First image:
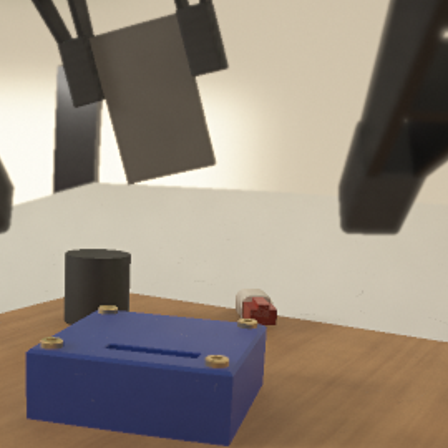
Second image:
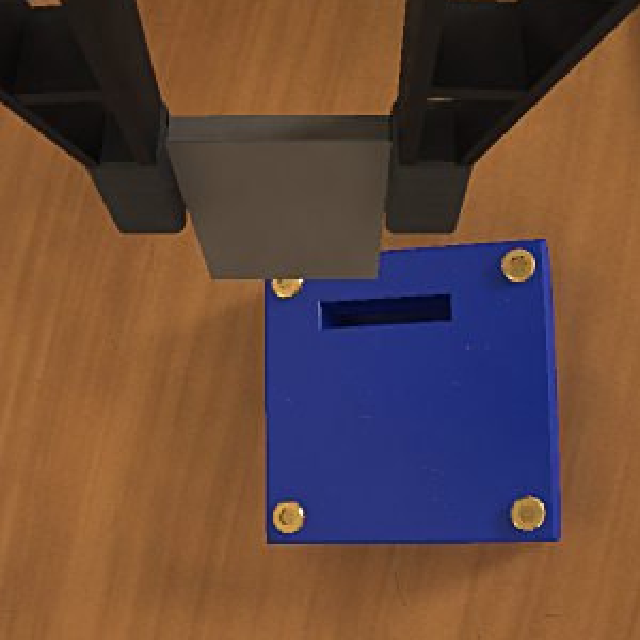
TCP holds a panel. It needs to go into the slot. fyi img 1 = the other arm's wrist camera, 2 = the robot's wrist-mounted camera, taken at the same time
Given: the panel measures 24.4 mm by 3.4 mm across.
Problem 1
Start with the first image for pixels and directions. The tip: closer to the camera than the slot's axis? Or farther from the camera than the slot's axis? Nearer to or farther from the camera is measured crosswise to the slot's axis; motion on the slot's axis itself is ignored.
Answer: farther
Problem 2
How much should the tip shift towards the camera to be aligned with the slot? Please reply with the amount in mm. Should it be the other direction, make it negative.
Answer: 1.4
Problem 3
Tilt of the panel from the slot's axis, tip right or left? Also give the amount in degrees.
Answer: right, 17.1°
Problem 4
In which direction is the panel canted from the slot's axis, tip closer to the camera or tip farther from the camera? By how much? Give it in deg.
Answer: farther, 4.1°
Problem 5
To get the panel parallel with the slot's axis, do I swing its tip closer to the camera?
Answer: yes
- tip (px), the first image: (172, 174)
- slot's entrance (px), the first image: (151, 350)
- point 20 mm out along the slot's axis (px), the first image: (154, 278)
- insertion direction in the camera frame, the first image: [-0.06, 0.97, 0.23]
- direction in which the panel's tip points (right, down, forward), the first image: [0.24, 0.92, 0.31]
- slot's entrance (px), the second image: (384, 310)
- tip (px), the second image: (294, 268)
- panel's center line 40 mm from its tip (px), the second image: (278, 132)
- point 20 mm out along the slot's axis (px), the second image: (359, 290)
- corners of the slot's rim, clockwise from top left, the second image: (319, 302), (449, 293), (450, 320), (320, 327)
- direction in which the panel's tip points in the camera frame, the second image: [0.00, 0.30, 0.95]
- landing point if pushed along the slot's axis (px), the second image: (370, 323)
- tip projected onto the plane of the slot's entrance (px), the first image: (164, 349)
